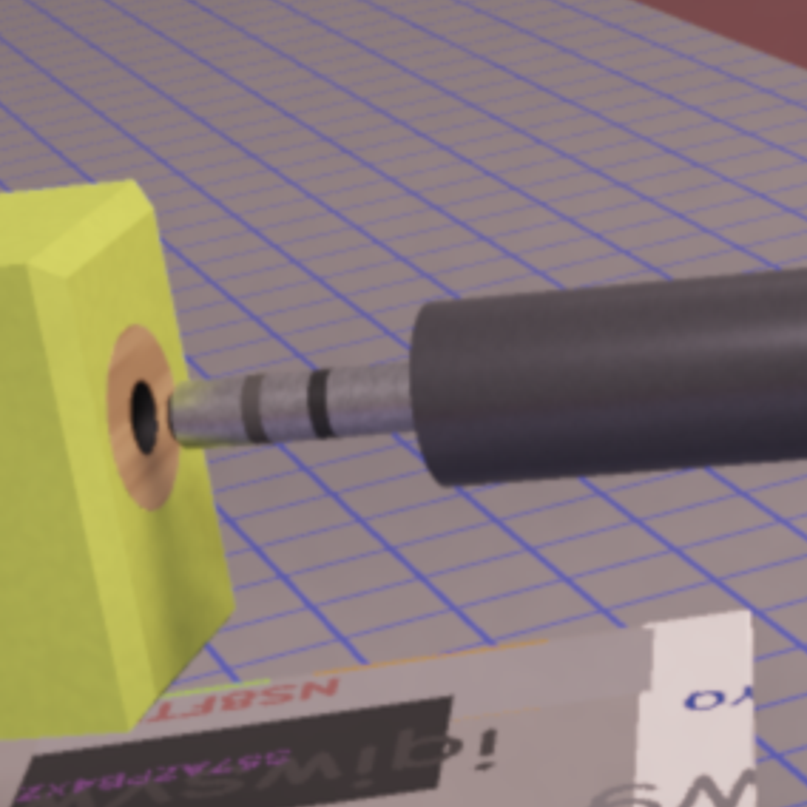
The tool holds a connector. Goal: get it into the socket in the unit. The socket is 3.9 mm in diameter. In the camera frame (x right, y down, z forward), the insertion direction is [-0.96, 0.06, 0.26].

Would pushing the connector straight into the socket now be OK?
Yes. It's lined up and straight, so push it straight in.
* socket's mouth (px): (143, 417)
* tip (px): (175, 416)
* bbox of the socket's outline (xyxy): [128, 379, 158, 456]
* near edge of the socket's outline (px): (128, 418)
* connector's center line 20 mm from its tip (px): (556, 384)
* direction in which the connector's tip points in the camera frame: [-0.96, 0.06, 0.25]
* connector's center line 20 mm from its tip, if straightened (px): (555, 384)
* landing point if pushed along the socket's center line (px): (142, 419)
